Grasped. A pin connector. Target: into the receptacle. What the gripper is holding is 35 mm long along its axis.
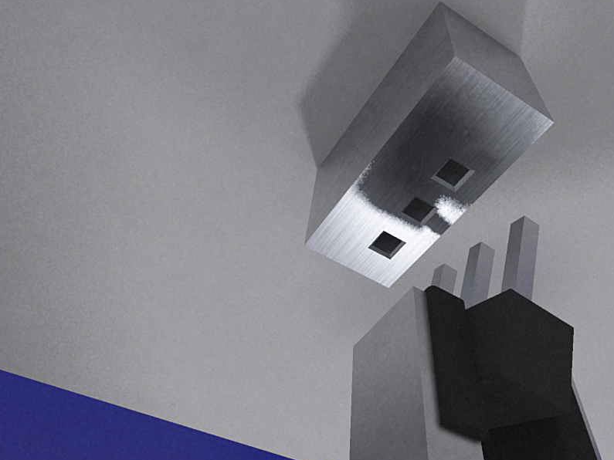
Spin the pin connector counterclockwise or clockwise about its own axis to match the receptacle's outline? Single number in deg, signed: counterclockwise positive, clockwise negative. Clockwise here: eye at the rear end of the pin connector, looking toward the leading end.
-0.4

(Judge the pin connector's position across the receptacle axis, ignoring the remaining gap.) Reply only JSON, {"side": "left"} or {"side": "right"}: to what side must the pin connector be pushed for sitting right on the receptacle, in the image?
{"side": "left"}

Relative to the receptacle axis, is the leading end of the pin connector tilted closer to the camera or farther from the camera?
Closer

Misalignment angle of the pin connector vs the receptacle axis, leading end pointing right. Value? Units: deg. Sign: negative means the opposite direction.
+16.5

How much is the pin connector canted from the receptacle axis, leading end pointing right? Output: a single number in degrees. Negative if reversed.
+16.5

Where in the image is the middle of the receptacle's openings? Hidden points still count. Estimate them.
[418, 211]

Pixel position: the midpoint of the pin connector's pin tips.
[482, 249]

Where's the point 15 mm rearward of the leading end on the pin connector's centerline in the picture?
[471, 311]

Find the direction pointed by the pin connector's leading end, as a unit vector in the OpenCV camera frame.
[0.30, -0.74, 0.60]

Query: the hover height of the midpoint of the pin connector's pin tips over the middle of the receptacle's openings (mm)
12 mm

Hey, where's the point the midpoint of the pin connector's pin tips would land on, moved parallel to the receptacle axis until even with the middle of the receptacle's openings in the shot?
[474, 213]

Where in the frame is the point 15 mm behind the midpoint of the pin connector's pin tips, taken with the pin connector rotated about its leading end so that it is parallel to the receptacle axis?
[494, 303]
